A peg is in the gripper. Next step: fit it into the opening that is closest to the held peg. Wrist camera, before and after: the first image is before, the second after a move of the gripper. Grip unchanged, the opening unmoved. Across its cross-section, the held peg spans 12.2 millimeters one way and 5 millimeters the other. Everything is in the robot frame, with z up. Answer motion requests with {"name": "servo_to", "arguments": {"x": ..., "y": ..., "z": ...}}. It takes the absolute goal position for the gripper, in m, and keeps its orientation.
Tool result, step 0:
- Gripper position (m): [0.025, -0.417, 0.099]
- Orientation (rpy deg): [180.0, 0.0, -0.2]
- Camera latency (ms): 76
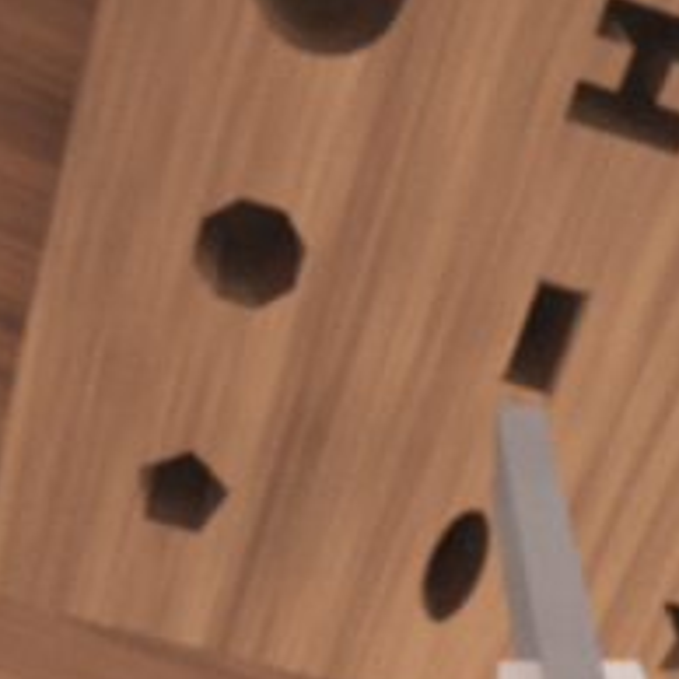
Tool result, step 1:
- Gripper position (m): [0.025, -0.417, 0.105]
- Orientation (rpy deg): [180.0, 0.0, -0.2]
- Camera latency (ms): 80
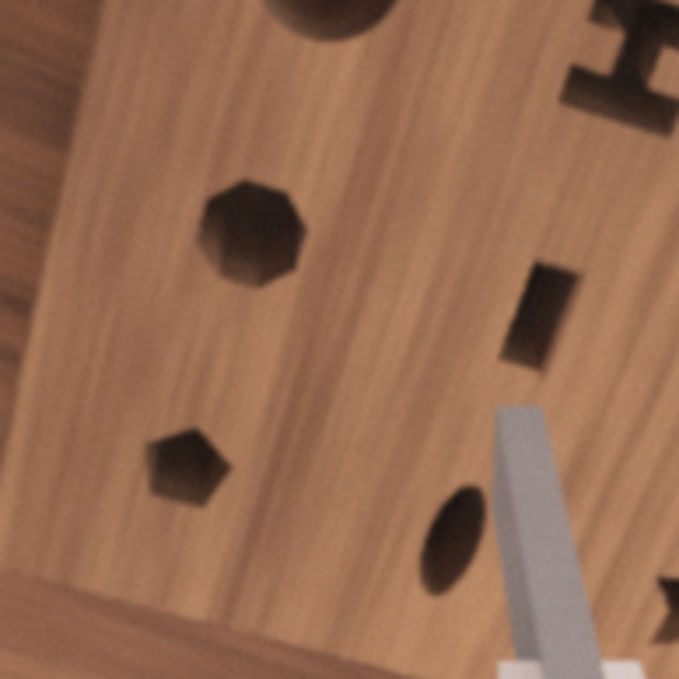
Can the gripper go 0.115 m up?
{"name": "servo_to", "arguments": {"x": 0.025, "y": -0.417, "z": 0.220}}
